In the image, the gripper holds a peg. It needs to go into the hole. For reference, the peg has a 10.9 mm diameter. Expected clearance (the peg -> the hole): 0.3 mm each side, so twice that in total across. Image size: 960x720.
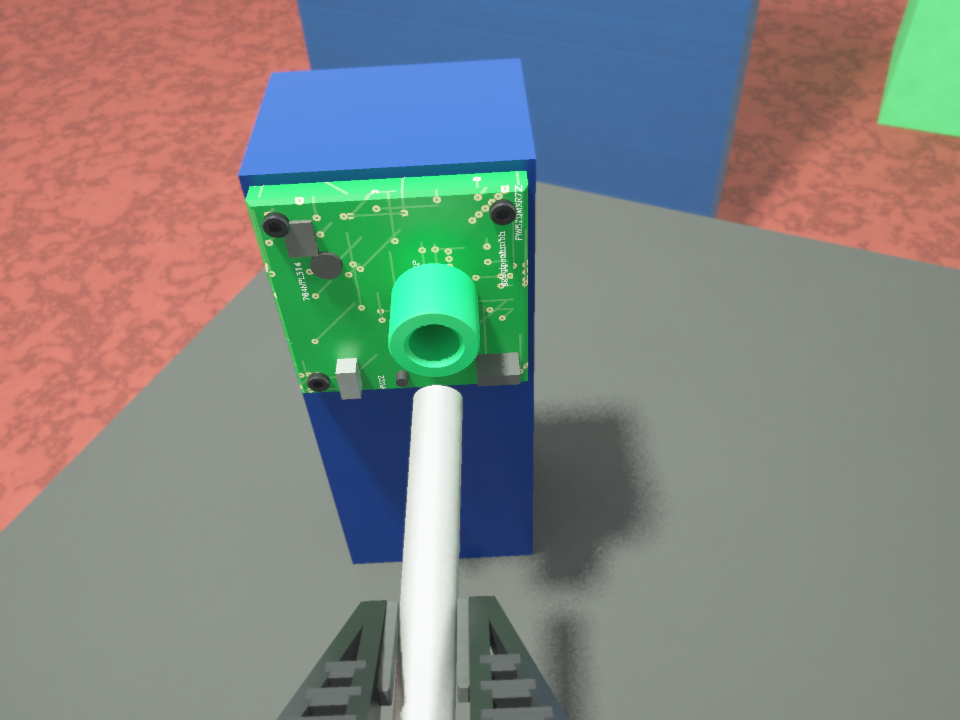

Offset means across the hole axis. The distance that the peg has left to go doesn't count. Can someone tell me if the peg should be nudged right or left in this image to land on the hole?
It should be nudged left.

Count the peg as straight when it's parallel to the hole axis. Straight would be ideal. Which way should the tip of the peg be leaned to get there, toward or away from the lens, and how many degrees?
Away from the lens, 9.1°

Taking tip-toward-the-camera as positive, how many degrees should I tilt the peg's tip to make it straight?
-9.1 degrees

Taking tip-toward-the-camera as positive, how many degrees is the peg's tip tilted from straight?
9.1 degrees

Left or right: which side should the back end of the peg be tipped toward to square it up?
Right

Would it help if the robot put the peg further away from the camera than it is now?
No

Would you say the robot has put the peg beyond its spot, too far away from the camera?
Yes

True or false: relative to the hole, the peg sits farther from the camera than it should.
True
